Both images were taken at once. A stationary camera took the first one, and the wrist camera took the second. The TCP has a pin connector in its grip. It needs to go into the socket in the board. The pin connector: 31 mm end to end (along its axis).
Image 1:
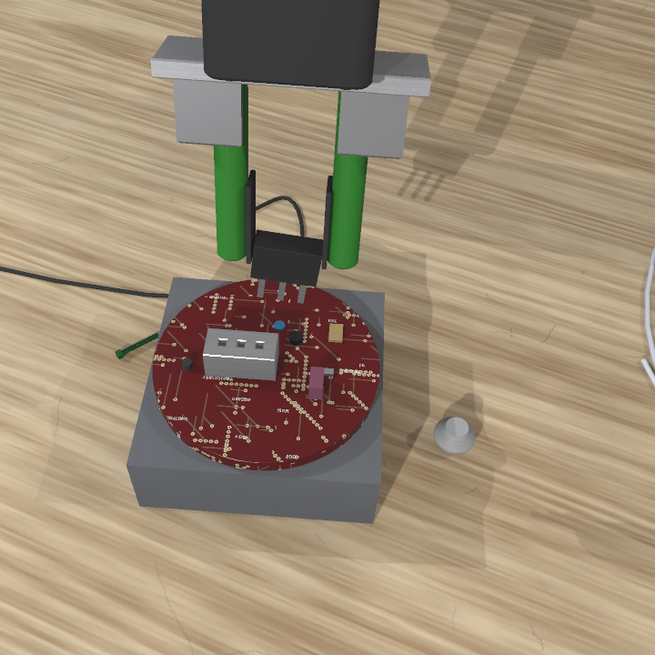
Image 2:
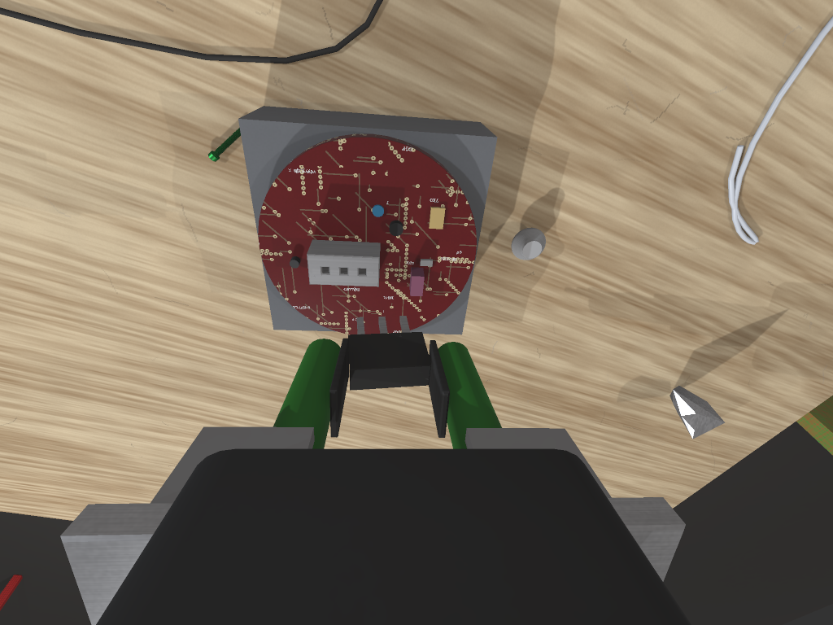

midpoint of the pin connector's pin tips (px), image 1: (280, 297)
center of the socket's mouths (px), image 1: (241, 343)
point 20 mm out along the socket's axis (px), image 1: (238, 314)
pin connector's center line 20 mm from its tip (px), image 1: (285, 263)
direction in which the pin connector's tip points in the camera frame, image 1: [-0.15, 0.61, 0.78]
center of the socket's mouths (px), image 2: (343, 271)
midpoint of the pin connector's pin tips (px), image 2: (381, 319)
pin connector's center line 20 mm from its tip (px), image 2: (387, 354)
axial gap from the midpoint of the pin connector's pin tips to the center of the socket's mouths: 33.3 mm
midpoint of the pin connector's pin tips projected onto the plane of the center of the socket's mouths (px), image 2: (383, 275)
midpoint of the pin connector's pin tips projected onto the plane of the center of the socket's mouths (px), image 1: (280, 348)
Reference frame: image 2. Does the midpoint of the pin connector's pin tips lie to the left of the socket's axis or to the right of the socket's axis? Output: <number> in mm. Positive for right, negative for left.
17.2
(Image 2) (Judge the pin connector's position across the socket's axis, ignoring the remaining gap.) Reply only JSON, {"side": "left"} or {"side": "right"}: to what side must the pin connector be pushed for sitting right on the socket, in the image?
{"side": "left"}
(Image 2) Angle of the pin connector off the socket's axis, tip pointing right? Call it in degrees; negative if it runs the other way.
-6.1
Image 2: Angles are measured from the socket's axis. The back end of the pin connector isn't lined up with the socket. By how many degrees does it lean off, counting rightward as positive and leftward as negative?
+6.1°
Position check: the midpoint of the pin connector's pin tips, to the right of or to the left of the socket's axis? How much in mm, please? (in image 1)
16.9 mm right
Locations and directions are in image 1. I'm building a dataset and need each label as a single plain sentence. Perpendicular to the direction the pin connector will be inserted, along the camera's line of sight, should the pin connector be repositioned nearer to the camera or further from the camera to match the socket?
It should be repositioned further from the camera.
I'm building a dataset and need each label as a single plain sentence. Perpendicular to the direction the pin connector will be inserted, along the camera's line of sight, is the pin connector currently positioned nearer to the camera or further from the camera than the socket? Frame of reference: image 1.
It is positioned nearer to the camera.
